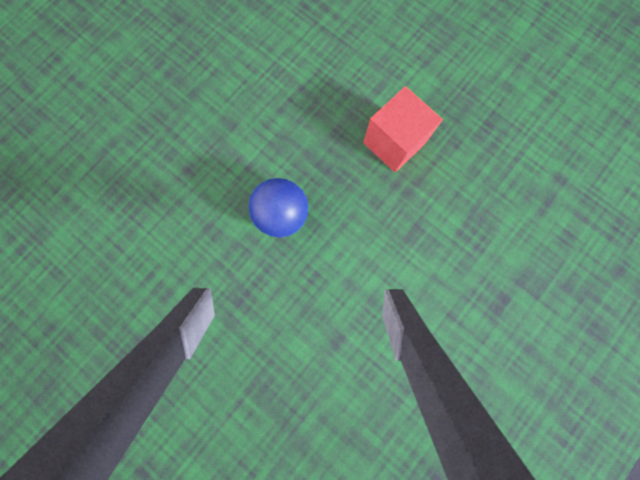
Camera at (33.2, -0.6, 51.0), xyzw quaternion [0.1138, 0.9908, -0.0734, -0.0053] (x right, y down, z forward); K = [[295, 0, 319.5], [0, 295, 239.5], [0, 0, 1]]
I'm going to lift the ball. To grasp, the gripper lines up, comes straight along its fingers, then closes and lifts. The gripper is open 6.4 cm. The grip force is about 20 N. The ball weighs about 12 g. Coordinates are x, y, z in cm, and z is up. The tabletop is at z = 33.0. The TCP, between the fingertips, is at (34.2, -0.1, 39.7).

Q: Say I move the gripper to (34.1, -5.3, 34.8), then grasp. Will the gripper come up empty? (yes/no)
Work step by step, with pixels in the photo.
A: Open fingertips: (230, 203) and (343, 204)
Their height above the table: 1.8 cm
Way in: clear.
The fingers overlap it by 1.6 cm from their tips.
Width at the pads: 3.2 cm
Once gripped, the pads press on it about 5° from head-on.
Weight: about 12 g
Center of mass: (278, 208)
The pads can hold that.
Answer: no
